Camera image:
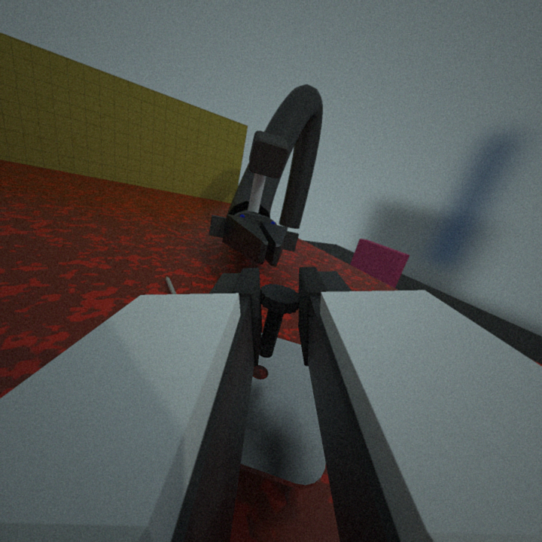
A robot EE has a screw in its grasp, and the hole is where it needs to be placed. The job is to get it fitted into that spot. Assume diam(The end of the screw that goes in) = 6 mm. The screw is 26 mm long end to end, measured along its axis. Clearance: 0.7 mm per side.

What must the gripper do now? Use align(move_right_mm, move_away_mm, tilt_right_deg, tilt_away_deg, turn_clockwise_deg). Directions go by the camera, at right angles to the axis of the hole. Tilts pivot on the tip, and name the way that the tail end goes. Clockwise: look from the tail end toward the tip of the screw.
align(-0.3, -0.3, 0, 0, 0)
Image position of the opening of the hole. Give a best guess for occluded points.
(259, 372)
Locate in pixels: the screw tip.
(265, 352)
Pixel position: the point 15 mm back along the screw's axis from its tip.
(273, 320)
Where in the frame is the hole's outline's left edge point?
(250, 369)
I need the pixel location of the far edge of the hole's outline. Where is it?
(261, 365)
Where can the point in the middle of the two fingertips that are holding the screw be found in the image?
(279, 299)
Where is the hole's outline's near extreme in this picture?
(257, 379)
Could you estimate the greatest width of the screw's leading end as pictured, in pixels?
15
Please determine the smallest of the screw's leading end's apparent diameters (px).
10
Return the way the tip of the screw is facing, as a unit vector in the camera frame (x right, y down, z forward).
[-0.22, 0.92, 0.33]
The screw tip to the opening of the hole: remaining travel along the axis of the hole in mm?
9.4 mm
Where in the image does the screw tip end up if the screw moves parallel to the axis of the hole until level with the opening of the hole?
(260, 371)
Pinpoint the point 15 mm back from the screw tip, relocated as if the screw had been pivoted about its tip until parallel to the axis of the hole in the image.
(273, 320)
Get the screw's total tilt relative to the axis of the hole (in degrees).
0
